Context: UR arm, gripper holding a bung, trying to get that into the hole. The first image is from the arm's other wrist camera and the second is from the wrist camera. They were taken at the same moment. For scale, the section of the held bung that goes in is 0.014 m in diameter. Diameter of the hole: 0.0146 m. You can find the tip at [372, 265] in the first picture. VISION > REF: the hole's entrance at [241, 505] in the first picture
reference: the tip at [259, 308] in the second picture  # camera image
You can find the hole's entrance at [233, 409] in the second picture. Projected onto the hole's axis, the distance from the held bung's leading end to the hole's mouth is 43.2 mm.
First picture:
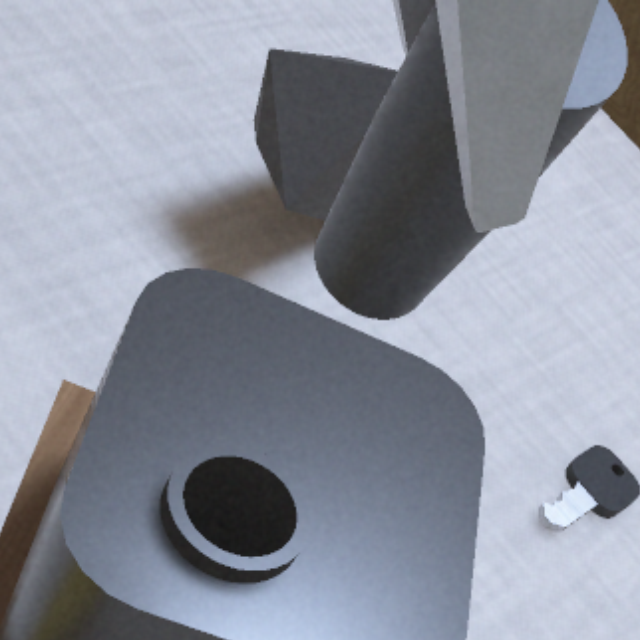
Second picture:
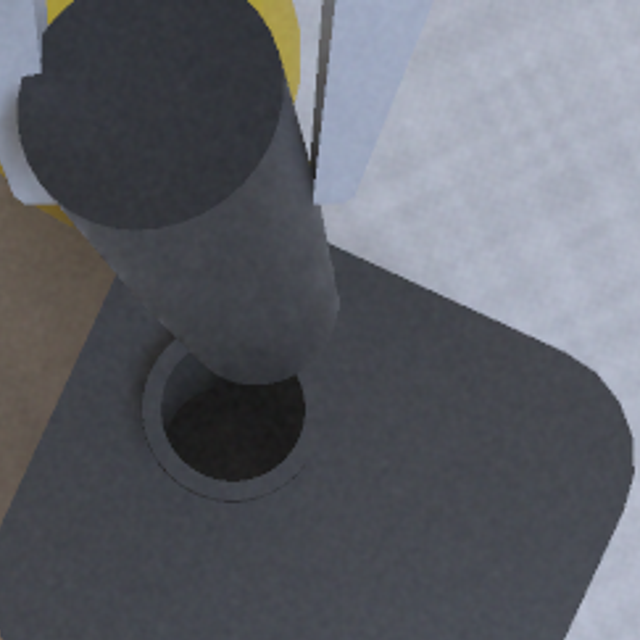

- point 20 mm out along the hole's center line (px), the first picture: [303, 410]
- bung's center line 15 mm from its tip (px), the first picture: [430, 181]
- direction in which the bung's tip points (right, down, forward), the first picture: [-0.40, 0.36, 0.84]
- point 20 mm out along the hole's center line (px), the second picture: [239, 380]
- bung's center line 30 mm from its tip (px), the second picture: [172, 144]
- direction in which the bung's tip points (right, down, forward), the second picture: [0.21, 0.13, 0.97]
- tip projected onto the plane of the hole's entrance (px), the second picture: [240, 389]
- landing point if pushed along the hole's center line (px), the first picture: [224, 500]
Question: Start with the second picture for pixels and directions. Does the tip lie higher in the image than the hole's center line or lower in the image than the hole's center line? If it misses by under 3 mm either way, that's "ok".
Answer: ok
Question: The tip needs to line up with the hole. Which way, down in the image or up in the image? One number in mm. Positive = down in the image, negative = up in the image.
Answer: +2.0
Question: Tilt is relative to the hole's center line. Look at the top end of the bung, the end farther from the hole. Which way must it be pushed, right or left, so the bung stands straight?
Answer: Right
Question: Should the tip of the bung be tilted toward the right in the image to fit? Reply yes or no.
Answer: no
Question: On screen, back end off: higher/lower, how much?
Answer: Higher, 8°
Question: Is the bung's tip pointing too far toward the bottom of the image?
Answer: Yes
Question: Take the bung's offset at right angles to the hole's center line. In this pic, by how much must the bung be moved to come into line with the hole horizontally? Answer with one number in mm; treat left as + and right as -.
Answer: +0.7 mm
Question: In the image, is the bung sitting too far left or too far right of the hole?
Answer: Right
